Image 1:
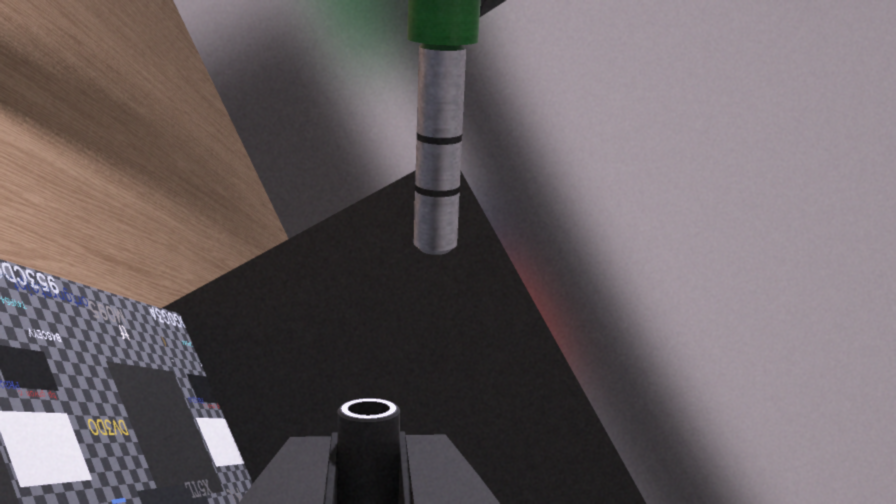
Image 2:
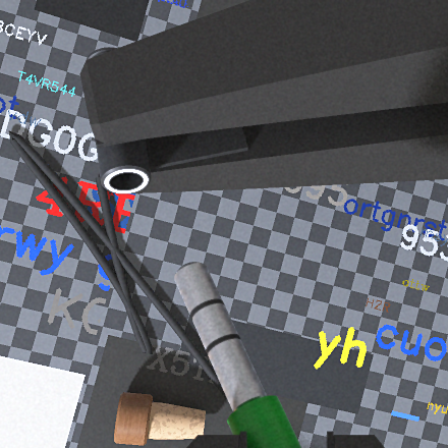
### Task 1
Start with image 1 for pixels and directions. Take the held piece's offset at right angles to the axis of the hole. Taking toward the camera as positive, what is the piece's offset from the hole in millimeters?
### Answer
9.2 mm
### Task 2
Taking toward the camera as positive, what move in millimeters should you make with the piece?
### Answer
-9.2 mm
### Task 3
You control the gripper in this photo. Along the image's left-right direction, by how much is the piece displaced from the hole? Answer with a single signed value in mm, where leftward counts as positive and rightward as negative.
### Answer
-9.8 mm
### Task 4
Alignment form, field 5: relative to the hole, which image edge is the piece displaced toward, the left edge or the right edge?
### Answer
Right edge
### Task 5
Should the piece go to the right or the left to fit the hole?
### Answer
It should go to the left.
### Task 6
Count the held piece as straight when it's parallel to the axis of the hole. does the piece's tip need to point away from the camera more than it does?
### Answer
no
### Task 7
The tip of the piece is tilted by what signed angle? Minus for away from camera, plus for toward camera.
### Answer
-13°
